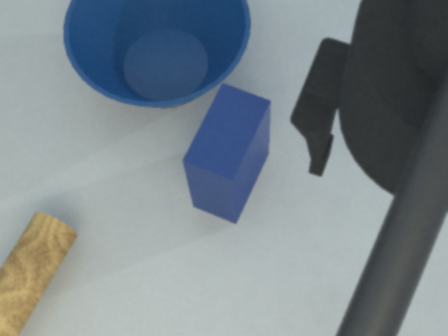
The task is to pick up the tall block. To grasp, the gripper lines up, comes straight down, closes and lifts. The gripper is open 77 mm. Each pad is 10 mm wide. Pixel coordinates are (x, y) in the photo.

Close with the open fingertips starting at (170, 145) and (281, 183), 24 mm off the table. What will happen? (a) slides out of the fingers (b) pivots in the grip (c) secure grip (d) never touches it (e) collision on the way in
c
